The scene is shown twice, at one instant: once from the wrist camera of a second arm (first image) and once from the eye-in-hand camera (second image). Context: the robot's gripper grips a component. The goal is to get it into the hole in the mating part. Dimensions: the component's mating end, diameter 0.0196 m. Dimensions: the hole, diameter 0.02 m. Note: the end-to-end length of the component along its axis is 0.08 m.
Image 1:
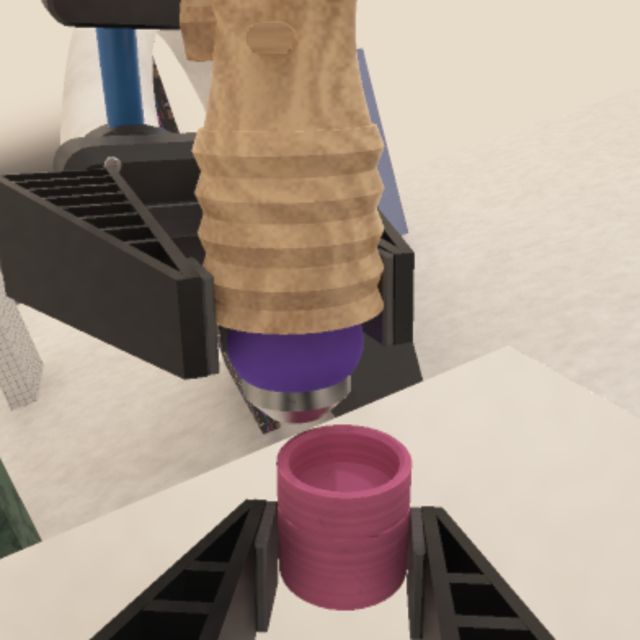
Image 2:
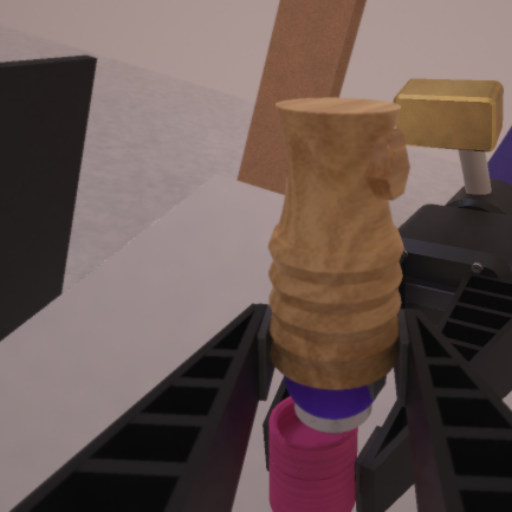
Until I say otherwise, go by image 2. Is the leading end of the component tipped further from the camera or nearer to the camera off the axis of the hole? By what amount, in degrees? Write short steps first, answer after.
If it were straight, the component would be seen about 54° from end-on
It's seen about 51° from end-on
Its back end leans 54 - 51 = 3° nearer to the camera, so its leading end points further from the camera
=> Further, 3°
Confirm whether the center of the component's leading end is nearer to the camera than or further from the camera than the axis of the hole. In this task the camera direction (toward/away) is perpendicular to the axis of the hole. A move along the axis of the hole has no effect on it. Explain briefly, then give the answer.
Image 2: leading end at [333, 419], hole at [313, 418]
Image 1: leading end at [297, 410], hole at [344, 456]
Let g be the gap along the axis, d the offset away from image 2's camera, and s the offset to the right in image 2
s ≈ 5.1 mm
In image 2 it looks -0.3 mm out along the axis: 0.81 g + 0.59 d - 0.01 s = -0.3
In image 1 it looks 8.2 mm out along the axis: 0.85 g - 0.46 d - 0.24 s = 8.2
Solving: g = 6.2 mm, d = -9.0 mm
=> Nearer
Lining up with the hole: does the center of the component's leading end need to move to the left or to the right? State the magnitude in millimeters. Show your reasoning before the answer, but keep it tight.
Leading end at [333, 419], hole at [313, 418]
Gap along the axis ≈ 6.2 mm
Pushed straight in, it lands at [332, 441]
Its miss has a component of 19.2 px to the right
Scale that way ≈ 3.78 px/mm
Offset = 19.2 / 3.78 = 5.1 mm
=> Left, 5.1 mm
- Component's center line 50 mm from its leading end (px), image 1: [288, 132]
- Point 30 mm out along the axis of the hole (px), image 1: [345, 299]
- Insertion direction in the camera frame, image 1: [0.00, 0.94, 0.34]
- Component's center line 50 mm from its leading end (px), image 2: [336, 234]
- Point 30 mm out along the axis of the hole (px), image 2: [315, 315]
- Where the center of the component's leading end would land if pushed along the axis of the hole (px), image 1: [298, 440]
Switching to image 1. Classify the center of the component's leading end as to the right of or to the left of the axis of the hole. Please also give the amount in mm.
Left, 8.4 mm
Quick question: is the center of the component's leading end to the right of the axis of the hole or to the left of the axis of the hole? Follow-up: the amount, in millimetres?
Left, 8.4 mm
